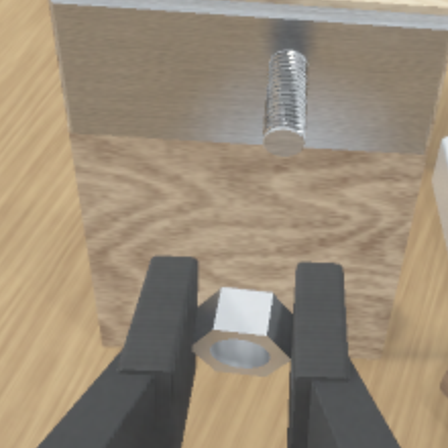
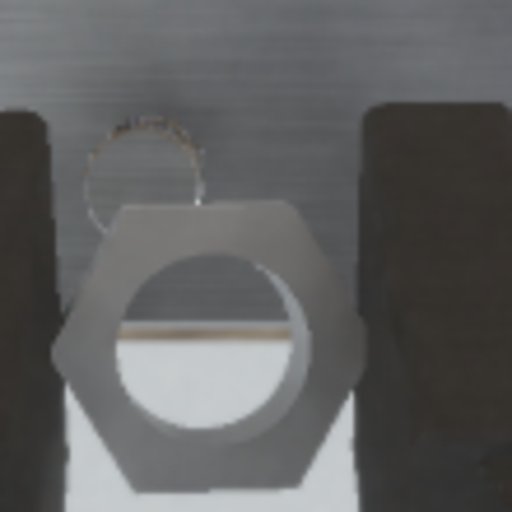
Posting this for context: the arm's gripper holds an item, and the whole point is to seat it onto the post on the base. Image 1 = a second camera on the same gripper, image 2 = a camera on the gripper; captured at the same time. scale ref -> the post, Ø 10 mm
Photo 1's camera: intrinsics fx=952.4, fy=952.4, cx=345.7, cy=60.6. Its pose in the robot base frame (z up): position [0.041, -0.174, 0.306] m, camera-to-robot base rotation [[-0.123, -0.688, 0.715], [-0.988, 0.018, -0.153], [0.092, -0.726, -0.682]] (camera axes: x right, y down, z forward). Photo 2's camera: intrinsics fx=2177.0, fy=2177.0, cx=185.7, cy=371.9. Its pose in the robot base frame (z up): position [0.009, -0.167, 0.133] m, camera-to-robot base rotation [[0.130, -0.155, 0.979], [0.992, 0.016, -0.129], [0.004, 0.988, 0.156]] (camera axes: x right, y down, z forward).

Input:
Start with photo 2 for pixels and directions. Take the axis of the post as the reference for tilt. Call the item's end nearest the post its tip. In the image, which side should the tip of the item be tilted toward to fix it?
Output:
Right
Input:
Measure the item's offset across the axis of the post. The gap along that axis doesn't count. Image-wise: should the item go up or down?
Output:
Up
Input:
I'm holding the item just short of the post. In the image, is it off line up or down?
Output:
down
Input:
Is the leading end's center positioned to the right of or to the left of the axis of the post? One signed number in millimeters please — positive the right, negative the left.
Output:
4.8
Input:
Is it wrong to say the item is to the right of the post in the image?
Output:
No
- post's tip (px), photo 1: (283, 143)
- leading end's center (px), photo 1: (247, 311)
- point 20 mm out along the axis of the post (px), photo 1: (279, 214)
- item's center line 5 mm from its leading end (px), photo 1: (243, 336)
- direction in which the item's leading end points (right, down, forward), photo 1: [0.09, -0.72, 0.69]
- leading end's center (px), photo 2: (201, 338)
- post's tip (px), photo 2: (142, 188)
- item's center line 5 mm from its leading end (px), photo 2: (208, 345)
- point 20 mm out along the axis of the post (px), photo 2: (134, 208)
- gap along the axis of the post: 46.8 mm
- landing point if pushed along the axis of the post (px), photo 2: (202, 257)
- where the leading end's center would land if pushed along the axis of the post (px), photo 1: (263, 125)
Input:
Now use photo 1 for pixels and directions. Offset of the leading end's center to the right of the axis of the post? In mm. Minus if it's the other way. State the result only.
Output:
-4.8
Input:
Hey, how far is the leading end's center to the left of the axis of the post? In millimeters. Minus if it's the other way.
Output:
4.8
